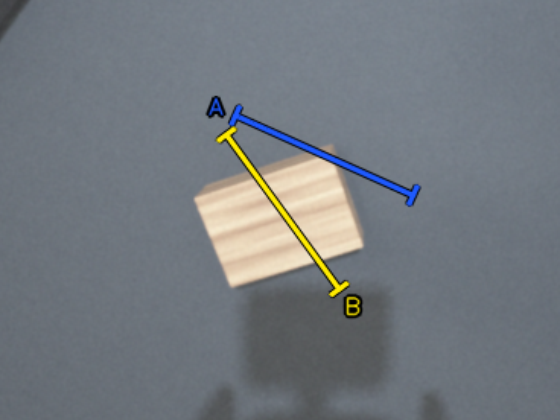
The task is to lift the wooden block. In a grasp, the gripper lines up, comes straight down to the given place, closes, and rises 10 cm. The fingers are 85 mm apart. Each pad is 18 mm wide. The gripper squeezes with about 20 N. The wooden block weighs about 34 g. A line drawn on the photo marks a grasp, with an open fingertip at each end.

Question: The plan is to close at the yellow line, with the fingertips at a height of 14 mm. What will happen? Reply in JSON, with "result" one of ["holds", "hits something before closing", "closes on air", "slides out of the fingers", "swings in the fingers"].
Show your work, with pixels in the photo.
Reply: Open fingertips: [226, 134] and [339, 289]
Way in: clear.
The fingers overlap it by 8 mm from their tips.
Width at the pads: 48 mm
Once gripped, the pads press on it about 15° from head-on.
Weight: about 34 g
Center of mass: [282, 215], 2 mm horizontally from the middle of where it's gripped
The pads can hold that.
Answer: {"result": "holds"}
